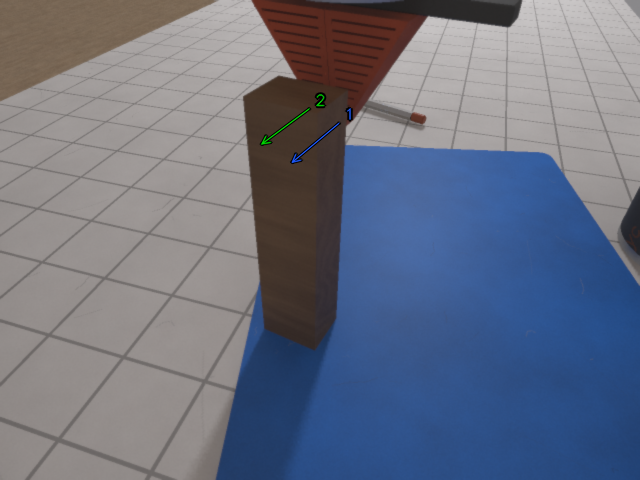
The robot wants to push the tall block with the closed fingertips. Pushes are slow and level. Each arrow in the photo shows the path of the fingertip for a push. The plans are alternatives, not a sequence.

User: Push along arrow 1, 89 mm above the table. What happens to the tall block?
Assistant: It starts to tip over.

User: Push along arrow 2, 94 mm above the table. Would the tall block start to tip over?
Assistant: Yes
